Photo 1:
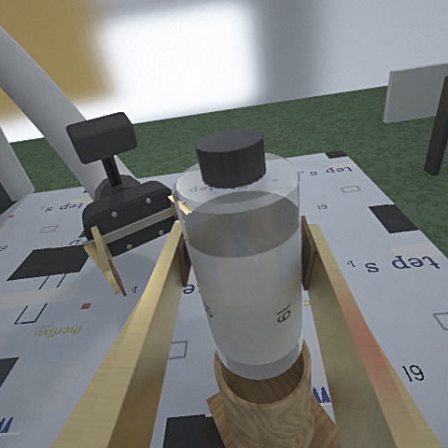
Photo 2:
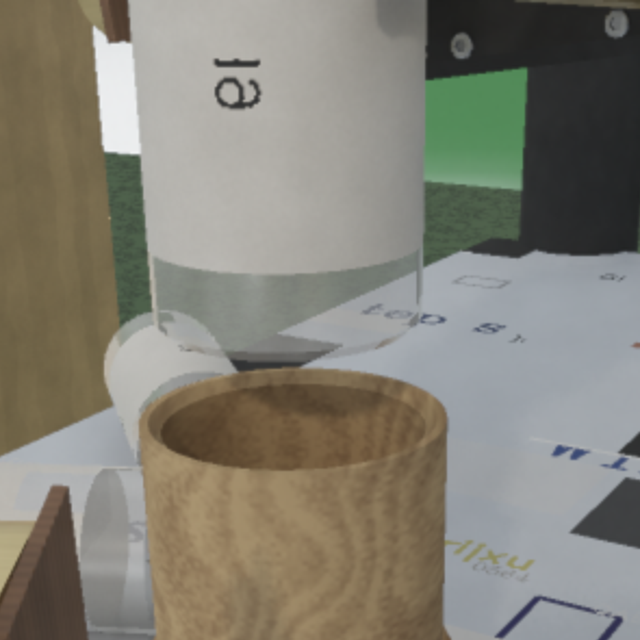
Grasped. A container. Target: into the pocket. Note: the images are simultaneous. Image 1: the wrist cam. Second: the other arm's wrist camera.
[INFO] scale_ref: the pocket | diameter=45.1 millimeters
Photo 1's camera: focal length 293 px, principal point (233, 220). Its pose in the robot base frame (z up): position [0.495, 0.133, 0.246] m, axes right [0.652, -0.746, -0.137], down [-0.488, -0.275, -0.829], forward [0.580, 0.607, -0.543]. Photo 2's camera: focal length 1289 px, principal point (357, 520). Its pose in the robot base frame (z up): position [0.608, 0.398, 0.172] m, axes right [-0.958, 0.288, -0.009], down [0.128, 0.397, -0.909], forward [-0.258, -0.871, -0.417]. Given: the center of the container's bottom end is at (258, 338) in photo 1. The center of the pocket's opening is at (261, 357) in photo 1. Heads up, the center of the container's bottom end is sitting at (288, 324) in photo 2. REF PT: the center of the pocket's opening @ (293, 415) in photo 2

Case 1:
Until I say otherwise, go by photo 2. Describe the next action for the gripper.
It's lined up and straight, so guide it straight in.
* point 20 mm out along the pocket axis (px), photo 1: (257, 334)
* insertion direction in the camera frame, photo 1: [0.14, 0.83, 0.54]
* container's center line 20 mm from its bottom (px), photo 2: (284, 201)
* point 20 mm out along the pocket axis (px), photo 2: (289, 299)
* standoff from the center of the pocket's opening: 15.9 mm
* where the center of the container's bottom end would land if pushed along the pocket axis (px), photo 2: (291, 416)
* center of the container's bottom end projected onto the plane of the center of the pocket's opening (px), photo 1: (261, 356)
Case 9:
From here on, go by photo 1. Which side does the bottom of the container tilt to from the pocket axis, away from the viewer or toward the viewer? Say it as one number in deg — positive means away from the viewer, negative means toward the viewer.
0
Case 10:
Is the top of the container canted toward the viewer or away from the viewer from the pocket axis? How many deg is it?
0°
